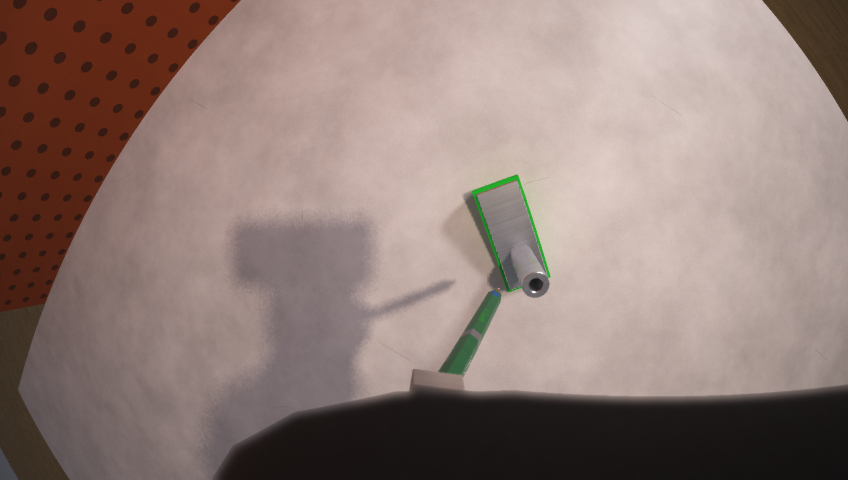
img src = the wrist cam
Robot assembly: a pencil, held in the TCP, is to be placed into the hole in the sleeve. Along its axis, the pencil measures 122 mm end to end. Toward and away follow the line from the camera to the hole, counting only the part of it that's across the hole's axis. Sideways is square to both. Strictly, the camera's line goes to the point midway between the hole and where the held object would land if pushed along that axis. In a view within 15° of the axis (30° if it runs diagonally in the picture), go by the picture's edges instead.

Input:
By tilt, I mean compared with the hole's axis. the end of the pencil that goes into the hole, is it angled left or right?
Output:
right
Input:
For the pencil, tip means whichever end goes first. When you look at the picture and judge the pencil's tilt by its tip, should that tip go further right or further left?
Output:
The tip should go further left.
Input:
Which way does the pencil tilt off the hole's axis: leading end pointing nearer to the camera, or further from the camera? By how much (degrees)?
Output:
Further, 13°
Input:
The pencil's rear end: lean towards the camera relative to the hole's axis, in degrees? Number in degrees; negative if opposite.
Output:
13
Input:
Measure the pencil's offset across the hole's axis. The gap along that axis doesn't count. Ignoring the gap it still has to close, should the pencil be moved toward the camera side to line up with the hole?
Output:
No
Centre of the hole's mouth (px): (536, 285)
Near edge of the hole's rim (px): (533, 279)
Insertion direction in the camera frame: [0.04, -0.29, 0.96]
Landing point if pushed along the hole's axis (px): (494, 274)
